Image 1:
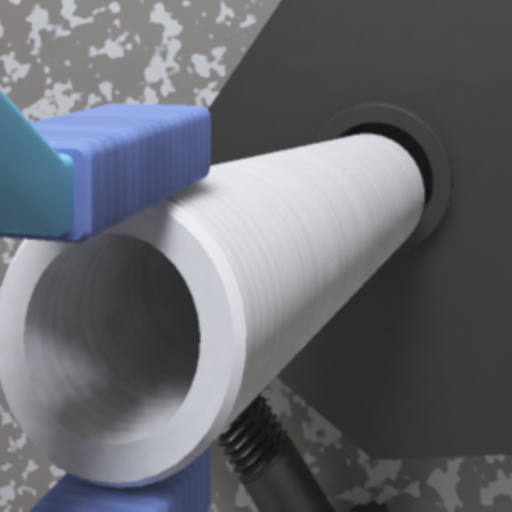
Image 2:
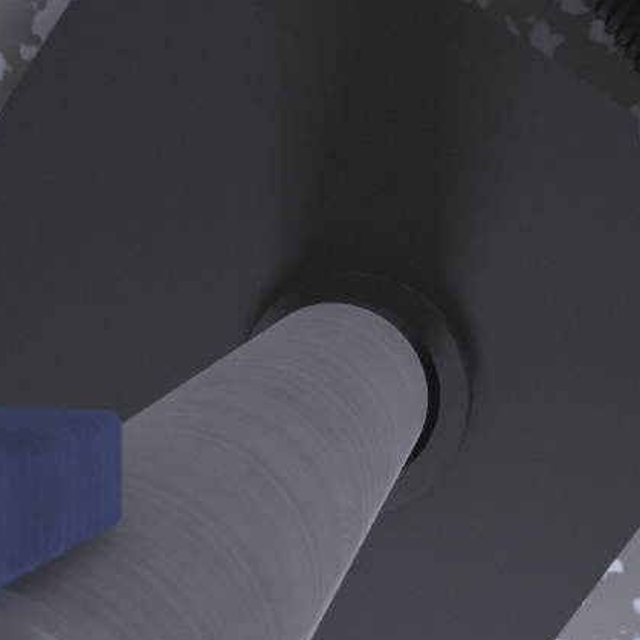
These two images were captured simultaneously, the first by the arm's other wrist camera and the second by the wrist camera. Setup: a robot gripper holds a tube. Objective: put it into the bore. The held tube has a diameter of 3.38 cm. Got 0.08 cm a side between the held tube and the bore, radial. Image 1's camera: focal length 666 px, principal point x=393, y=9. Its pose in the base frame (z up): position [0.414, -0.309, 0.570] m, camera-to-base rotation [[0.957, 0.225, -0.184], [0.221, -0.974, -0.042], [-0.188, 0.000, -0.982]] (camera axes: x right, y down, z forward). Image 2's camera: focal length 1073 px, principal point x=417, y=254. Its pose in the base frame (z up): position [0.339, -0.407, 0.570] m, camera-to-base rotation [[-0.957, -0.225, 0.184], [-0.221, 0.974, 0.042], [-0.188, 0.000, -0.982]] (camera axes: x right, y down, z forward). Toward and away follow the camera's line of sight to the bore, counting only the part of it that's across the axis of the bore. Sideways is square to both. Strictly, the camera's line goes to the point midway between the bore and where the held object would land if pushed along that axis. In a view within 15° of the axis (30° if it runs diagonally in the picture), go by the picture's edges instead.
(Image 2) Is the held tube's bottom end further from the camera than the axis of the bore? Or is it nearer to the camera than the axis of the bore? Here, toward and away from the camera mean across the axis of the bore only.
Nearer
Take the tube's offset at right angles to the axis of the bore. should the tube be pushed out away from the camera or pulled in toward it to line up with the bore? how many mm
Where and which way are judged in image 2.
pushed out away from the camera, 1 mm
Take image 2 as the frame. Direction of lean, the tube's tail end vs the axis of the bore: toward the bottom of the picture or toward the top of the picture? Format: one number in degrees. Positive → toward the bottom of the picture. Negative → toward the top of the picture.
7
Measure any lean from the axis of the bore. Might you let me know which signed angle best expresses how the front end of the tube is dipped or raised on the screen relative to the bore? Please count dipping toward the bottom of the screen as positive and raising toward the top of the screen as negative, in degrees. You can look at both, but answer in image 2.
-7°
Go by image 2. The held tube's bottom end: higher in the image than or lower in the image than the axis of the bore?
Higher
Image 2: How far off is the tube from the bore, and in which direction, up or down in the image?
1 mm up
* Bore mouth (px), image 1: x=376, y=179
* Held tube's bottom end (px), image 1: x=366, y=193
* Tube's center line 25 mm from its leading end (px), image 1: x=341, y=207
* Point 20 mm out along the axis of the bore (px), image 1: x=360, y=197
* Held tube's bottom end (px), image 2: x=336, y=394
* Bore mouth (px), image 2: x=349, y=393
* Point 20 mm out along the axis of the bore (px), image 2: x=320, y=408
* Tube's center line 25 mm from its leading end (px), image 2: x=299, y=434
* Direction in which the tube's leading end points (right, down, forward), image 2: [0.16, -0.13, 0.98]
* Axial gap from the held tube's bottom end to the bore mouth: 11 mm
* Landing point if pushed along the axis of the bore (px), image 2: x=351, y=387
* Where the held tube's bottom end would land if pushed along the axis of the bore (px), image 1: x=375, y=183
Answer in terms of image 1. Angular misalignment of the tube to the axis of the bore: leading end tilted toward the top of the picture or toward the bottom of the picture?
Down
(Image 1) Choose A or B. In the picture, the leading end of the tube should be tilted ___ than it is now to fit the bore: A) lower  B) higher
B
